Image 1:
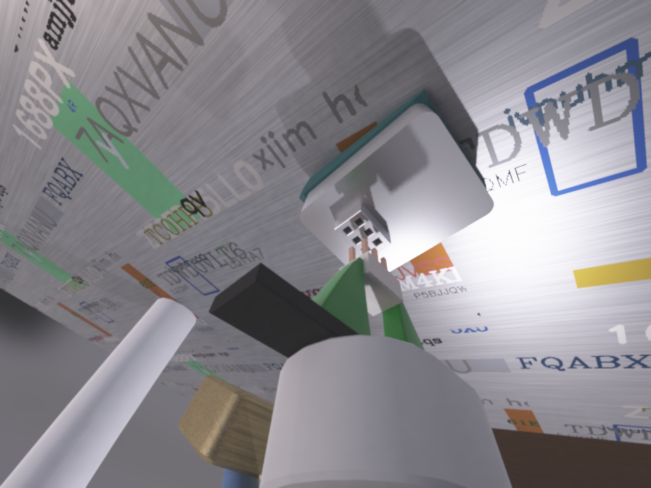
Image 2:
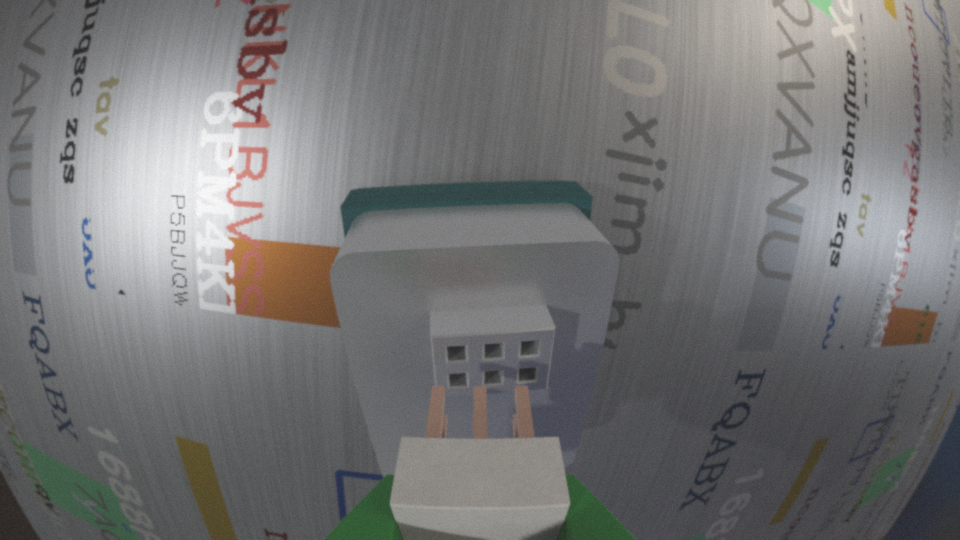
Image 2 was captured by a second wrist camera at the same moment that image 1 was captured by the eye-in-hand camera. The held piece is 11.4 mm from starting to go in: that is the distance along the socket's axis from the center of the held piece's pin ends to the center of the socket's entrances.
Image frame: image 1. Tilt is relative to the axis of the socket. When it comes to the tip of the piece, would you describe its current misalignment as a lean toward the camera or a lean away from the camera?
Toward

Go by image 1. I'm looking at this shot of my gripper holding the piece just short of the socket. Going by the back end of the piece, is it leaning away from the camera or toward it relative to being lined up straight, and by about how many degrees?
Away from the camera, 5°

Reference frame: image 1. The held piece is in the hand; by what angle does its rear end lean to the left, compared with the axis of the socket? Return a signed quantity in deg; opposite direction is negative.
-3

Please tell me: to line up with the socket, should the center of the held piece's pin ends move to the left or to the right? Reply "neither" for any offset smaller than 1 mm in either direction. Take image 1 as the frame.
left

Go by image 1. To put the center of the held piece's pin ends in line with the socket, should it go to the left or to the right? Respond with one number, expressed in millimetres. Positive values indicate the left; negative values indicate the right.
3
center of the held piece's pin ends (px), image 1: [367, 253]
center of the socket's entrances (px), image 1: [362, 236]
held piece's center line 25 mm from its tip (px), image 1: [371, 289]
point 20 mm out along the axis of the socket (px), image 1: [362, 258]
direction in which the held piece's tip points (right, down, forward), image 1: [0.05, -0.64, 0.77]
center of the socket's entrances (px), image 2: [493, 365]
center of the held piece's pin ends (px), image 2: [479, 404]
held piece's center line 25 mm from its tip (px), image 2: [479, 514]
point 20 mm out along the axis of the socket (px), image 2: [507, 436]
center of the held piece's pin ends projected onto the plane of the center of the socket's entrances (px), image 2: [474, 367]
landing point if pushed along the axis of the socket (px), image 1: [367, 241]

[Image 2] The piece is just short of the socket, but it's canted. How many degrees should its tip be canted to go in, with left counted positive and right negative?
+6°

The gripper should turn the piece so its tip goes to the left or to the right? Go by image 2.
So the tip goes to the left.
